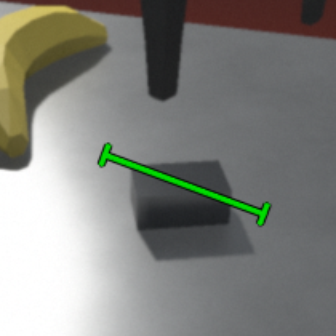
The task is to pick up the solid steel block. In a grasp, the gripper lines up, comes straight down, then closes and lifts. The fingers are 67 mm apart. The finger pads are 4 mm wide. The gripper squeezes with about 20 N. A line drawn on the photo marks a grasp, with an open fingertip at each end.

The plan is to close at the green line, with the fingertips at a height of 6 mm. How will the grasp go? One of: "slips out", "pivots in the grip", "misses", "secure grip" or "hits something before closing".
slips out
